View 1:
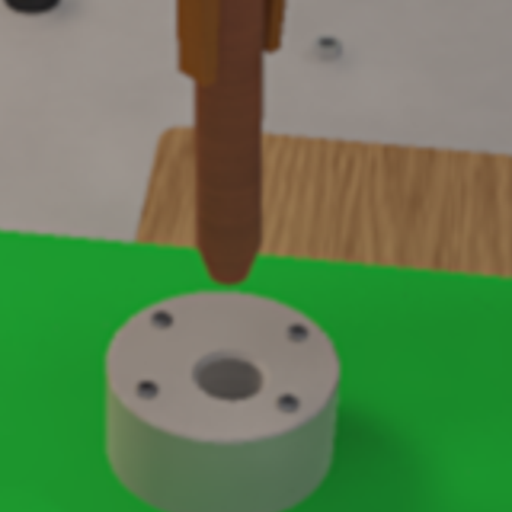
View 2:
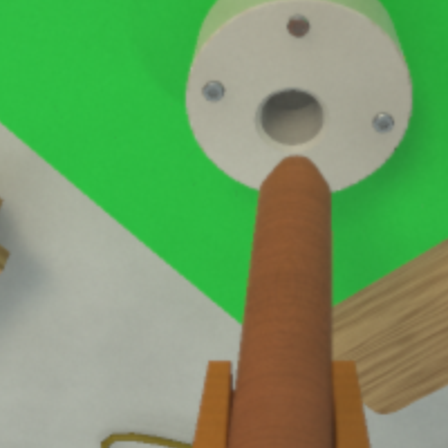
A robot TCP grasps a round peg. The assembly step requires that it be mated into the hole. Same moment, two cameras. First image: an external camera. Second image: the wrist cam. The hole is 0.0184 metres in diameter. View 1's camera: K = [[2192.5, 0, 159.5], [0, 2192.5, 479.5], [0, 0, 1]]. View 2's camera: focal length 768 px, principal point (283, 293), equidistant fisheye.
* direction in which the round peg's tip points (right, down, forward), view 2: [0.04, -0.66, 0.75]
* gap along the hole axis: 33.2 mm
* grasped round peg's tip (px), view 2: (296, 173)
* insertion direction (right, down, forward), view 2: [0.00, -0.67, 0.74]
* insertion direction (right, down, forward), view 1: [-0.02, 0.73, 0.68]
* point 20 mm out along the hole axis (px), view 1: (234, 318)

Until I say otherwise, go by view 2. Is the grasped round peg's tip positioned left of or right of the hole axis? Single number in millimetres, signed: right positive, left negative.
0.8
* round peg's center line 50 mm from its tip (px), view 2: (288, 308)
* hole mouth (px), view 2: (292, 120)
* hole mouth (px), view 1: (231, 375)
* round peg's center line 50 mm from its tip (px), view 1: (228, 116)
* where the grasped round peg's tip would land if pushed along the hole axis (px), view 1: (224, 368)

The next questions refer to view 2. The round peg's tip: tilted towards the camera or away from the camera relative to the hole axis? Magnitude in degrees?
away, 1 degree

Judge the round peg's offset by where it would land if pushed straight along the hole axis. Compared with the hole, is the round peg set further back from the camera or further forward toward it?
Further forward

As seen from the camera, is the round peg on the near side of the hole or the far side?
near
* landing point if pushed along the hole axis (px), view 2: (294, 110)
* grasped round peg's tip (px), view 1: (228, 272)
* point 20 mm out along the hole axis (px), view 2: (293, 157)

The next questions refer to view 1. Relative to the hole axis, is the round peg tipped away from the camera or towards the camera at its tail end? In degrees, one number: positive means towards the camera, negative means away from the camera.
1

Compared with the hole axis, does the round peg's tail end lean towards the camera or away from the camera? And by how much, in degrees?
towards, 1 degree
